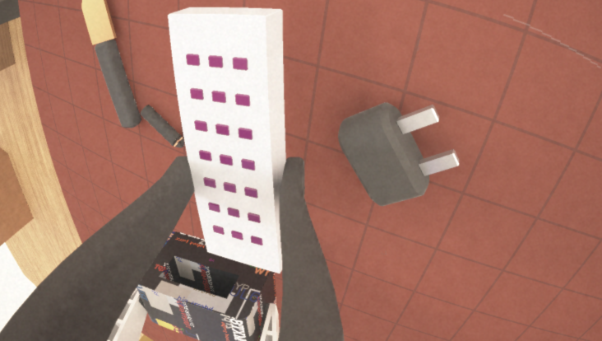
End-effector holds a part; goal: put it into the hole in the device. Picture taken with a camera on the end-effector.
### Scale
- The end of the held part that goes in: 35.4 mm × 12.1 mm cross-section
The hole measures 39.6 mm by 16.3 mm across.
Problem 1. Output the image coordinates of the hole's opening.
(198, 276)
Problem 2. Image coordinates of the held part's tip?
(248, 254)
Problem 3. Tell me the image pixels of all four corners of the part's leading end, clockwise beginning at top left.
(220, 235), (290, 254), (279, 274), (207, 252)
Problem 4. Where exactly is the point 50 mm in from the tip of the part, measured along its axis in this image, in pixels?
(235, 158)
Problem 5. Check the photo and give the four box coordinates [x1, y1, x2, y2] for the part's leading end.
[207, 235, 290, 274]
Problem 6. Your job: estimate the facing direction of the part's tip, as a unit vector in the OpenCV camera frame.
[-0.02, 0.87, 0.49]
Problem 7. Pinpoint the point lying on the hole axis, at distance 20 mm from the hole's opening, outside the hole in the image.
(191, 249)
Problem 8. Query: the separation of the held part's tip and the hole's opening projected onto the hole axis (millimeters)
26.7 mm
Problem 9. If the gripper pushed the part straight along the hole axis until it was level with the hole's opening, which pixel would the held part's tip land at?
(252, 290)
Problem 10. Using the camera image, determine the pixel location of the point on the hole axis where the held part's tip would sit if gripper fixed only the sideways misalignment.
(189, 239)
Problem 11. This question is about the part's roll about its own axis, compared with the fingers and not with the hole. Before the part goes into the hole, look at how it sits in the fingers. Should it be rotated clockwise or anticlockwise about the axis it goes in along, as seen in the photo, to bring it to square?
It should be rotated anticlockwise.
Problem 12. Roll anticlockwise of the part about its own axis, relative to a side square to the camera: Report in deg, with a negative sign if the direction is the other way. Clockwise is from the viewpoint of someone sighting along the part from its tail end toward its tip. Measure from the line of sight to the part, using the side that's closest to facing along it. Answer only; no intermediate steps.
-32
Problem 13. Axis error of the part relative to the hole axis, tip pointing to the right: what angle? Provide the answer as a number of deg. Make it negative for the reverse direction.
1
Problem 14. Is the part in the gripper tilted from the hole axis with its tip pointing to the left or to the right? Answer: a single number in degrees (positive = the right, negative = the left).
1
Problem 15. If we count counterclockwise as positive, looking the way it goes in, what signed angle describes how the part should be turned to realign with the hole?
4°
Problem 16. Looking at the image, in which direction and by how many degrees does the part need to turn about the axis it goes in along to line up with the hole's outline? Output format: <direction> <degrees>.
counterclockwise 4
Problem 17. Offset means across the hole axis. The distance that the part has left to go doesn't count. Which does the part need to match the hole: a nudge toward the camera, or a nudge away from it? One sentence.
It needs a nudge away from the camera.
